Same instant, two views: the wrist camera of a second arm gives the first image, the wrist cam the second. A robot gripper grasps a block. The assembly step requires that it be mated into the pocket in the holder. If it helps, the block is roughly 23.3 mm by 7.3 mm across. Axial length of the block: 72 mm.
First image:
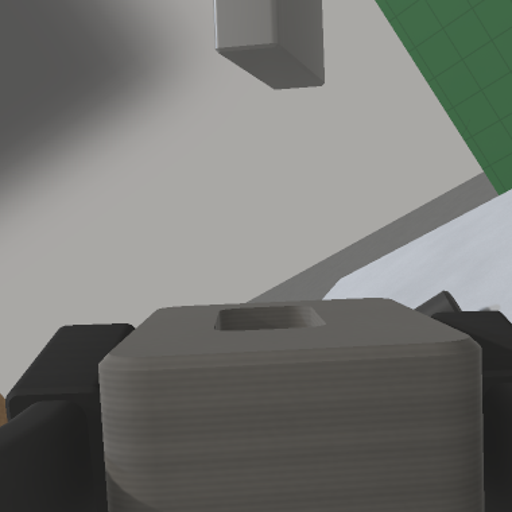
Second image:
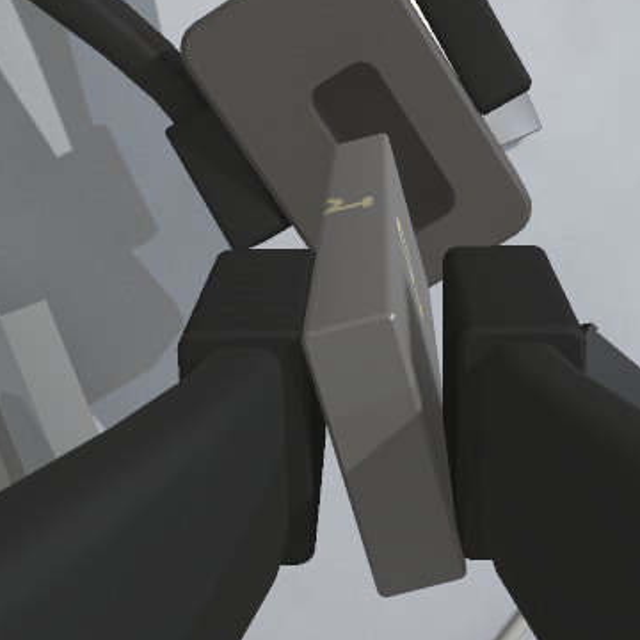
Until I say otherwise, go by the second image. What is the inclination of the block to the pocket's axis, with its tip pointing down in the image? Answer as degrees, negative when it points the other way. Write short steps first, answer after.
Tip at (382, 221)
50 mm back along its center line: (384, 356)
If it were straight, that would be at (375, 337)
The difference has a component of 19.4 px down in the image
At about 10.11 px/mm, that's 19.4 / 10.11 = 1.9 mm
Its tail end leans asin(1.9 / 50) = 2° that way, so its tip points up in the image
So: -2

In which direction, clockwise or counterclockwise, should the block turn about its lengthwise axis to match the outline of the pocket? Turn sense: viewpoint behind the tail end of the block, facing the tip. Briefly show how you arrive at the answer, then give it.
Across its tip, its midline runs from (356, 227) to (409, 214)
Matched to the pocket, that would run from (359, 235) to (405, 206)
So it's rolled about 18° clockwise
So: Counterclockwise

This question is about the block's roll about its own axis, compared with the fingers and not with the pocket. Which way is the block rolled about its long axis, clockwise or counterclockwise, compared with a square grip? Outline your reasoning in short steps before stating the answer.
Across its tip, its midline runs from (356, 227) to (409, 214)
Square in the fingers, that would run from (355, 221) to (409, 220)
So it's rolled about 14° counterclockwise
So: Counterclockwise

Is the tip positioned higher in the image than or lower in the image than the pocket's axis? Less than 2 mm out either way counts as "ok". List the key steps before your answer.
Tip at (382, 221), pocket at (383, 150)
Gap along the axis ≈ 29.3 mm
Pushed straight in, it lands at (385, 180)
Its miss has a component of 29.6 px down in the image
Scale that way ≈ 6.28 px/mm
Offset = 29.6 / 6.28 = 4.7 mm
So: Lower

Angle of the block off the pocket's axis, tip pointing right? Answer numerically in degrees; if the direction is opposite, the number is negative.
-1
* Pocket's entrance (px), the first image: (267, 316)
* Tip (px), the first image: (275, 70)
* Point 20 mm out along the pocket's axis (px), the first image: (259, 146)
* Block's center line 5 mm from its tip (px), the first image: (273, 28)
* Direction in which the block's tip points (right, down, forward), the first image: [0.03, 1.00, 0.08]
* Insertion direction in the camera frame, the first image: [0.04, 0.99, 0.12]
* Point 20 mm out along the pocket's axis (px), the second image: (381, 173)
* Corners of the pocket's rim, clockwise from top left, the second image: (301, 95), (367, 53), (463, 204), (398, 244)
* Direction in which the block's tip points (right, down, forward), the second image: [-0.05, -0.28, 0.96]
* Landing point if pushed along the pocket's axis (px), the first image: (285, 312)
